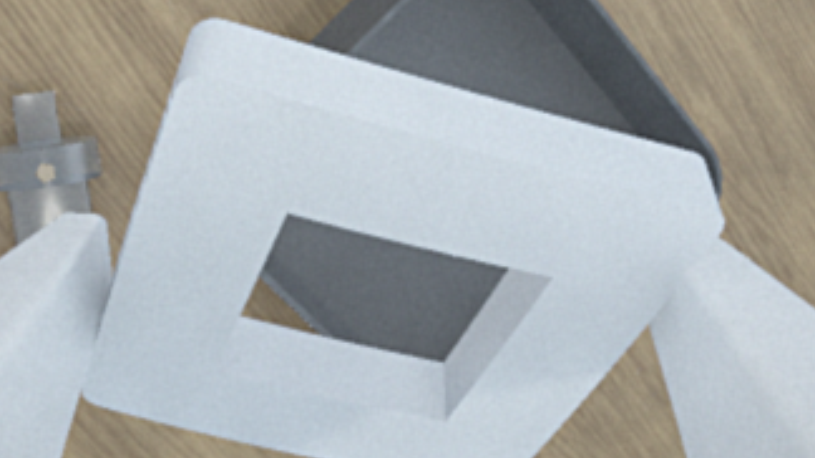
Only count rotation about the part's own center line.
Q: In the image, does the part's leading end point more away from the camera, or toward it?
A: away

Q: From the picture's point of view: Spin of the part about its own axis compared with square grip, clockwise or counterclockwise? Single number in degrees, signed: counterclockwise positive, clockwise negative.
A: -20
